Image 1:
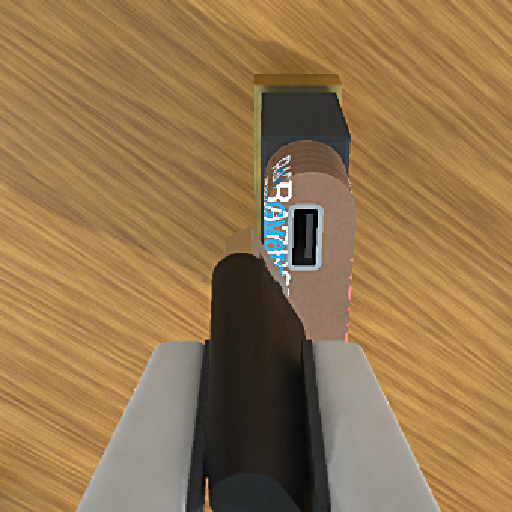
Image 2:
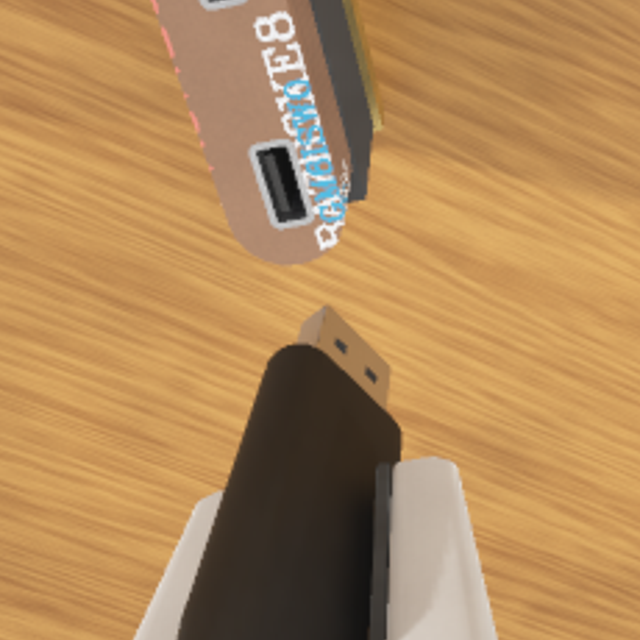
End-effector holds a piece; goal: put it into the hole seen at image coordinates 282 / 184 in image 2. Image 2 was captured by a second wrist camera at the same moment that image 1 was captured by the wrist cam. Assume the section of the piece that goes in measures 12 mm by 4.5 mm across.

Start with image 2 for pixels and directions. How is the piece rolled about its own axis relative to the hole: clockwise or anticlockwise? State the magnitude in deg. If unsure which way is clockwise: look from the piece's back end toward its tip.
29° anticlockwise
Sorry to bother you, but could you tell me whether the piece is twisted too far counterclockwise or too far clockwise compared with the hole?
Counterclockwise
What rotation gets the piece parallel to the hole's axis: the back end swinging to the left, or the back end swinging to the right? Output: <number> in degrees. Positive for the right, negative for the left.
3
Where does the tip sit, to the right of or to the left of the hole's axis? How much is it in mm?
12.8 mm right
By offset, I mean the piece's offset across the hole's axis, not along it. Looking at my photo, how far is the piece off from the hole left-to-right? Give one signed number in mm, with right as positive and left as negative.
+12.8 mm
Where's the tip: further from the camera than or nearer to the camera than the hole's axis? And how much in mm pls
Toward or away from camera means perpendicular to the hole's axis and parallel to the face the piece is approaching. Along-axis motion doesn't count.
5.4 mm further
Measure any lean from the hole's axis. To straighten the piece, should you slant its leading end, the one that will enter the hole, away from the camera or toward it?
toward
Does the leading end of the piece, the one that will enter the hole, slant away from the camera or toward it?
away
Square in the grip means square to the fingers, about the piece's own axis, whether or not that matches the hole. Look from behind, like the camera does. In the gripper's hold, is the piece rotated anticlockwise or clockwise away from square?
It's rotated anticlockwise by 29 degrees.
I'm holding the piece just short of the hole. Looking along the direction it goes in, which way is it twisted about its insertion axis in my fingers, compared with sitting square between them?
Counterclockwise
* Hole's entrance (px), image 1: (304, 238)
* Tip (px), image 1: (256, 260)
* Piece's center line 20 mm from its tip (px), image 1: (261, 335)
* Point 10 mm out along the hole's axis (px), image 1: (307, 261)
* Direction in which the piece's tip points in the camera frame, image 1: [-0.03, -0.53, 0.85]
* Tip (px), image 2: (347, 345)
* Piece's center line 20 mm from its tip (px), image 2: (326, 448)
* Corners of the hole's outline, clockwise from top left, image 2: (255, 151), (286, 144), (308, 217), (278, 223)
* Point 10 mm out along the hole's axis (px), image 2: (273, 215)
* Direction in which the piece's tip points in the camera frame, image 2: [0.05, -0.41, 0.91]
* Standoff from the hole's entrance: 29.8 mm
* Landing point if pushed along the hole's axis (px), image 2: (359, 232)
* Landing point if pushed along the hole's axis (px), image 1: (257, 189)
